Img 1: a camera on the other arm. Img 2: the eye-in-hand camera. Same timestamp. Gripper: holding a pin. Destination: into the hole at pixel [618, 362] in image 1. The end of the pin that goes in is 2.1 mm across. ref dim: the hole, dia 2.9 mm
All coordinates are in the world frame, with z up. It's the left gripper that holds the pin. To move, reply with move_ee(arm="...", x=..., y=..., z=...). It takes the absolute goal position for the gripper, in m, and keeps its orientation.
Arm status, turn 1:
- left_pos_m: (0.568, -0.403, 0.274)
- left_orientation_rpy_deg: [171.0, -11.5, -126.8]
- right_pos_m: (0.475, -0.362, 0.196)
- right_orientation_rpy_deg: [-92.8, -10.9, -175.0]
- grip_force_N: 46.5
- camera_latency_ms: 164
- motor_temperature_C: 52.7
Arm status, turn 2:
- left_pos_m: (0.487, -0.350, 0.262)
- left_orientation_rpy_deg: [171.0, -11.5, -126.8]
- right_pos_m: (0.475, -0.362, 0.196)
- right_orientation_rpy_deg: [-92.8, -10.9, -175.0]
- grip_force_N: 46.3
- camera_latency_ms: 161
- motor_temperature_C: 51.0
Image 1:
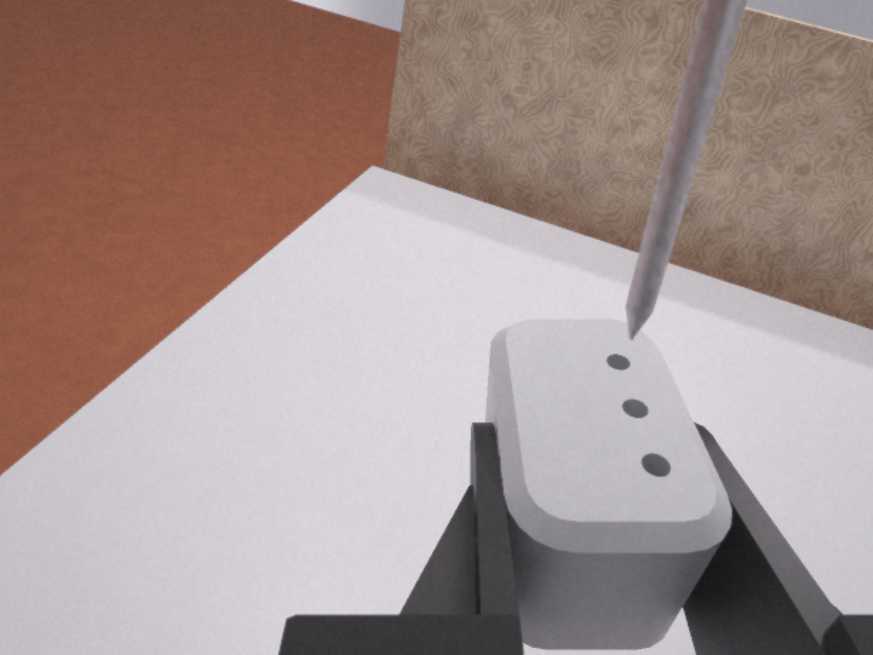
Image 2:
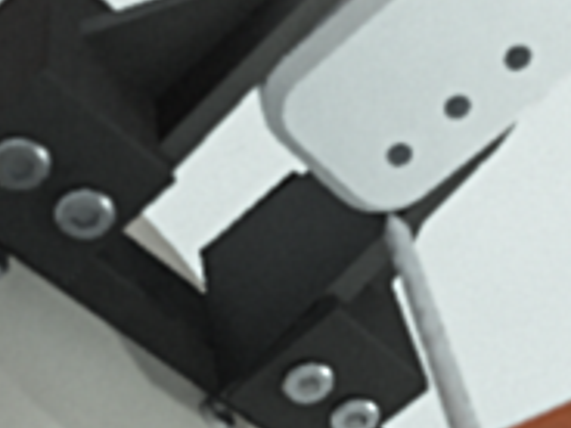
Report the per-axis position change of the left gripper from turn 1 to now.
(-0.081, 0.053, -0.012)
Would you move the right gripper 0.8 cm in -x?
move_ee(arm="right", x=0.467, y=-0.362, z=0.196)
